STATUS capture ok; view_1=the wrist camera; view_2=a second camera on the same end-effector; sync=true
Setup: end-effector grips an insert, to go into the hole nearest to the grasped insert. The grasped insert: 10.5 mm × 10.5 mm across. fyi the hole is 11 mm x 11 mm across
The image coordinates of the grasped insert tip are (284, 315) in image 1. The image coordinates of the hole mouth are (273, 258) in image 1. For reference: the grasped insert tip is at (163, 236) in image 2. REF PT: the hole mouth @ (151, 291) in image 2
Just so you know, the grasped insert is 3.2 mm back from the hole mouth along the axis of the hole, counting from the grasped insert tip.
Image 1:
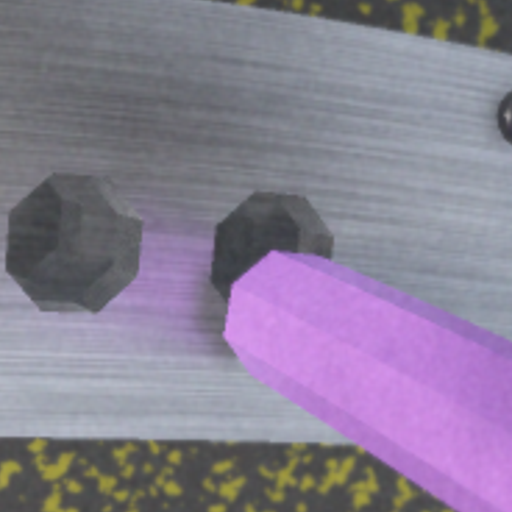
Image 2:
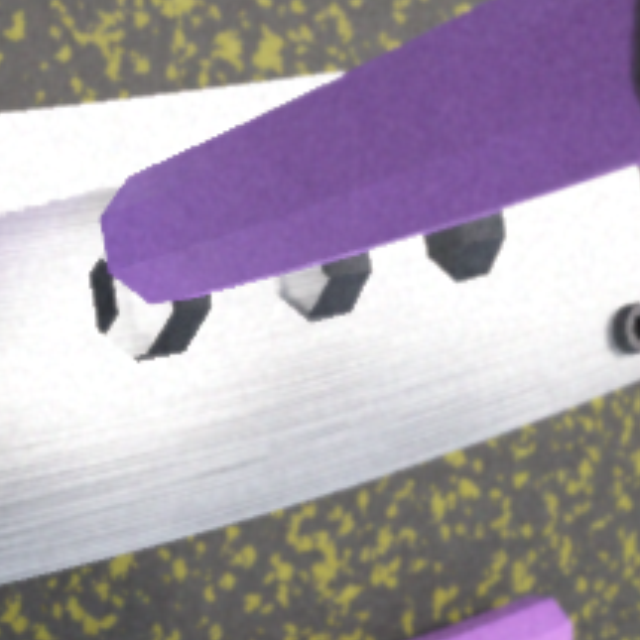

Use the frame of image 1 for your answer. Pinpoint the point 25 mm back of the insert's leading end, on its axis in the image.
(460, 410)

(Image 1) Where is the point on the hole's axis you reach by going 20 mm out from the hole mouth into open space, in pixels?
(395, 295)

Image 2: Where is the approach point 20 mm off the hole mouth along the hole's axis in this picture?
(297, 275)

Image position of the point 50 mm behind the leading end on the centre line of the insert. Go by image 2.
(608, 63)

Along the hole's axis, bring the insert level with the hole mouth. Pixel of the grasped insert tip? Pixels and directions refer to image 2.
(143, 240)

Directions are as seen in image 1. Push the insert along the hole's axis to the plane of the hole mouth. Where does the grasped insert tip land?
(268, 309)

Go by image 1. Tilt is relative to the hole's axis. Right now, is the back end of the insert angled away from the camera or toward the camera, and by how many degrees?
Away from the camera, 4 degrees

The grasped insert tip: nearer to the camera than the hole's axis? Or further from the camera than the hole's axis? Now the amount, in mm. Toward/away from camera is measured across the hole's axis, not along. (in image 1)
Further, 1 mm

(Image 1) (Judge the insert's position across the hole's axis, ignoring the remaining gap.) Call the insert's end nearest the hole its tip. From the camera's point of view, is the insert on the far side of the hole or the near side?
The far side

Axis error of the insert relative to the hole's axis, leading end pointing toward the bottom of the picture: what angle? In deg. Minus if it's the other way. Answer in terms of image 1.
-4

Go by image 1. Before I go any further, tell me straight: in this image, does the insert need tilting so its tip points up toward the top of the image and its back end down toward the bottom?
No

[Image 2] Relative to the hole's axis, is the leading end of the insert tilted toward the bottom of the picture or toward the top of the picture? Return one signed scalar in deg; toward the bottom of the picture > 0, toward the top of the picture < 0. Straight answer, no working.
+4

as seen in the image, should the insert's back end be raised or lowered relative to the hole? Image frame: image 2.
it should be lowered.
